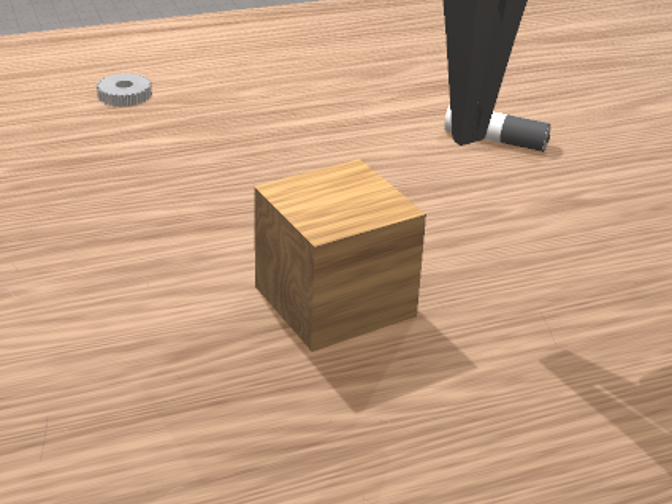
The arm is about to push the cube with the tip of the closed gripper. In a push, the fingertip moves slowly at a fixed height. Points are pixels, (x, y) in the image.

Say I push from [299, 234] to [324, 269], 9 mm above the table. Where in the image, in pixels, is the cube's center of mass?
[336, 252]

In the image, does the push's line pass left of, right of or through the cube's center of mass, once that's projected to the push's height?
Through it

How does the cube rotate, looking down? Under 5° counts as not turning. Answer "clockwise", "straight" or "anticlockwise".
straight
